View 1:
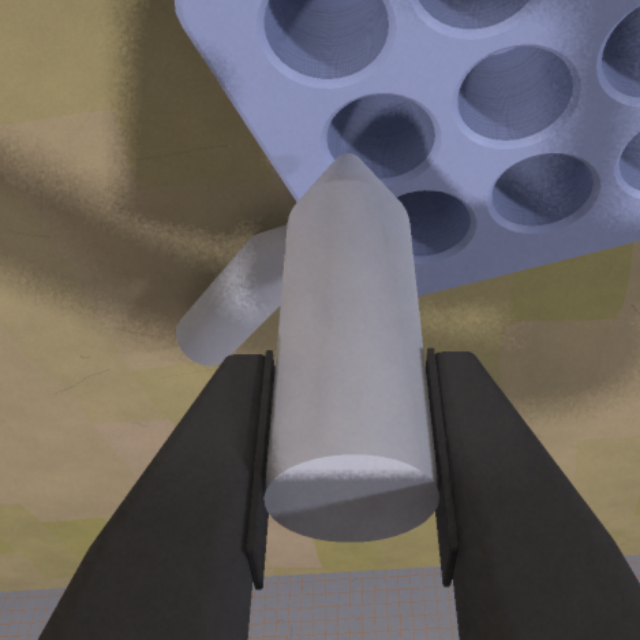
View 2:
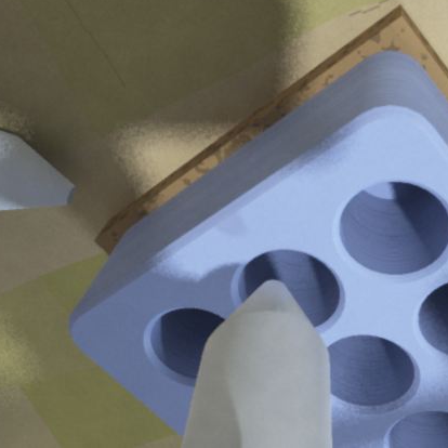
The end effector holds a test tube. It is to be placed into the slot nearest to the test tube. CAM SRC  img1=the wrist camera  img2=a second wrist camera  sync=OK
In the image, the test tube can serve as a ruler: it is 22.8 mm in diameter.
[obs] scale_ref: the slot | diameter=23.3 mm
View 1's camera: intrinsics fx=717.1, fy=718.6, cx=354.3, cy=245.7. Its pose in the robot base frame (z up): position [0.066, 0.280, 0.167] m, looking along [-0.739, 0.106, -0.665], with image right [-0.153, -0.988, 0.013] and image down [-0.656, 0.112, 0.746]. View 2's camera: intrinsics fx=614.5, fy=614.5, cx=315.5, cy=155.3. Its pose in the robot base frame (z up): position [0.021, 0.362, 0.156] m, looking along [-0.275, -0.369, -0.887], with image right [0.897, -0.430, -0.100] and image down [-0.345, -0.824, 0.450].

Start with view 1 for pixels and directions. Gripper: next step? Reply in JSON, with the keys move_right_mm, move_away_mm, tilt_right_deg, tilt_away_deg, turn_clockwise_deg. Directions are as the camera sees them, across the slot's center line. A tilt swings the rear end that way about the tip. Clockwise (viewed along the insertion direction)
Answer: {"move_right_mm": 7.1, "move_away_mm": 0.4, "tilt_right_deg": 0, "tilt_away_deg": 6, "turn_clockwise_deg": 0}
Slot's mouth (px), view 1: (381, 142)
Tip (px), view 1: (348, 164)
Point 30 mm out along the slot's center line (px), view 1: (387, 248)
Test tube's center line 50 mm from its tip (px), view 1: (350, 354)
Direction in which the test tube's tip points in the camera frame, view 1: [-0.01, -0.67, 0.74]
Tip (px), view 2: (273, 291)
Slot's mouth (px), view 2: (287, 295)
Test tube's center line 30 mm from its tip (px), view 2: (262, 404)
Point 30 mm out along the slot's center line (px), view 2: (264, 404)
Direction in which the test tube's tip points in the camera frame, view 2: [0.00, -0.43, 0.90]
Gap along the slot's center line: 0.70 cm
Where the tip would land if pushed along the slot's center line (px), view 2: (278, 270)
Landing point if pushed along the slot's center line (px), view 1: (347, 142)

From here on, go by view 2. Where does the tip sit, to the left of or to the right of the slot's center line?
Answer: Left

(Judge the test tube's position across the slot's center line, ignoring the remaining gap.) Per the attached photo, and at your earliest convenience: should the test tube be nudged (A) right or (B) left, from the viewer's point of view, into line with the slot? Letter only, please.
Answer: A

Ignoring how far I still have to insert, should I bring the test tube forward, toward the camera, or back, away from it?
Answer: I should bring it back.

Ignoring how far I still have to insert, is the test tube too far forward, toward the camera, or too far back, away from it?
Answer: It's too far forward.
